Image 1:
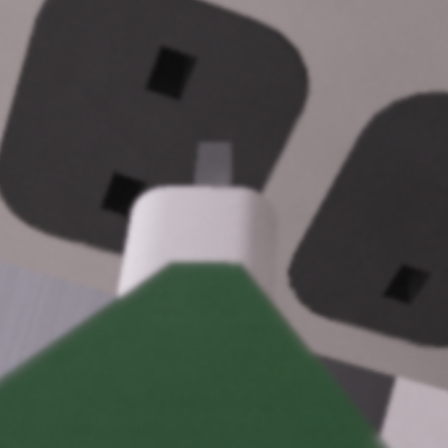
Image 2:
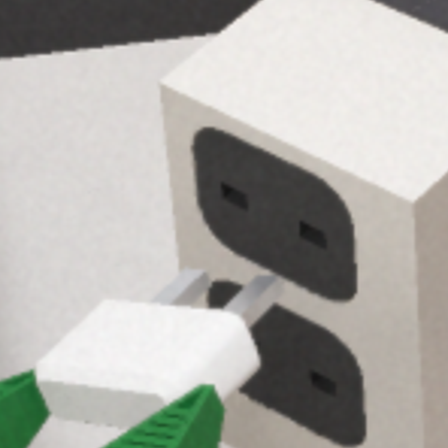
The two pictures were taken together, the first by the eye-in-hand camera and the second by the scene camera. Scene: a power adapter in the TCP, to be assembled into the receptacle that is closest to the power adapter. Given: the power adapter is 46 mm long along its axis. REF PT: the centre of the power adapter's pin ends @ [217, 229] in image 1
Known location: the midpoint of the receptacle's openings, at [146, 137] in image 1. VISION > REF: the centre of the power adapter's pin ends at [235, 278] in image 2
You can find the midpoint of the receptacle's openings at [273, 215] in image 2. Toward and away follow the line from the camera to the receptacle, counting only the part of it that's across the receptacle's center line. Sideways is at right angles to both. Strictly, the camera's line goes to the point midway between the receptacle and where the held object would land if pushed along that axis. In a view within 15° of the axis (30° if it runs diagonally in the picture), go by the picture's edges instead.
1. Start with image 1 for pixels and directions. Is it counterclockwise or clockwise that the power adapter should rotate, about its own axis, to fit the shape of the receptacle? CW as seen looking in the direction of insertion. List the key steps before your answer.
Across its tip, its midline runs from [202, 229] to [232, 230]
Matched to the receptacle, that would run from [203, 225] to [232, 234]
So it's rolled about 21° counterclockwise
=> Clockwise

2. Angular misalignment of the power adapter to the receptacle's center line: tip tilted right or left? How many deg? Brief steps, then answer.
Tip at [217, 229]
10 mm back along its center line: [214, 278]
If it were straight, that would be at [212, 281]
The difference has a component of 1.1 px right
At about 7.95 px/mm, that's 1.1 / 7.95 = 0.1 mm
Its tail end leans asin(0.1 / 10) = 1° that way, so its tip points left
=> Left, 1 degree

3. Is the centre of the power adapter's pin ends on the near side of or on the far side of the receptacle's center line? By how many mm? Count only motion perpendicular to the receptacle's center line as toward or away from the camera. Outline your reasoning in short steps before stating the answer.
Image 1: tip at [217, 229], receptacle at [146, 137]
Image 2: tip at [235, 278], receptacle at [273, 215]
Let g be the gap along the axis, d the offset away from image 1's camera, and s the offset to the right in image 1
s ≈ 11.4 mm
In image 1 it looks 10.0 mm out along the axis: 0.6 g + 0.8 d - 0.05 s = 10.0
In image 2 it looks 15.2 mm out along the axis: 0.83 g + 0.42 d + 0.37 s = 15.2
Solving: g = 10.5 mm, d = 5.3 mm
=> Far side, 5.3 mm

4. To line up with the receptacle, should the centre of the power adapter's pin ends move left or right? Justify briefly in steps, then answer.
Tip at [217, 229], receptacle at [146, 137]
Gap along the axis ≈ 10.4 mm
Pushed straight in, it lands at [222, 181]
Its miss has a component of 82.7 px right
Scale that way ≈ 7.26 px/mm
Offset = 82.7 / 7.26 = 11.4 mm
=> Left

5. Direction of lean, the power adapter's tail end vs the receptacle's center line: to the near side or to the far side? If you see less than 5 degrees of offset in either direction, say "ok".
ok

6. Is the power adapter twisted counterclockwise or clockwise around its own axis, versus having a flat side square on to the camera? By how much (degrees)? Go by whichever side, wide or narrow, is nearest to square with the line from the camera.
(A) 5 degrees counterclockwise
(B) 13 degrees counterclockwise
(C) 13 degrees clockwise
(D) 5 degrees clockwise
A

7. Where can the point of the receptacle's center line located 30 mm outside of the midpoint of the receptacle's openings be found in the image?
[114, 290]

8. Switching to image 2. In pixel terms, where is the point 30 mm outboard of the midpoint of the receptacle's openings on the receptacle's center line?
[184, 292]

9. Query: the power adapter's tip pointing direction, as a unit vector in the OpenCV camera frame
[0.57, -0.52, 0.63]

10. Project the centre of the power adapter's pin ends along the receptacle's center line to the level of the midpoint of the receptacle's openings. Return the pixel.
[265, 252]

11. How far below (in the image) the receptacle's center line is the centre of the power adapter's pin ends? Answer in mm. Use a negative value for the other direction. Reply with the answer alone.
4.9
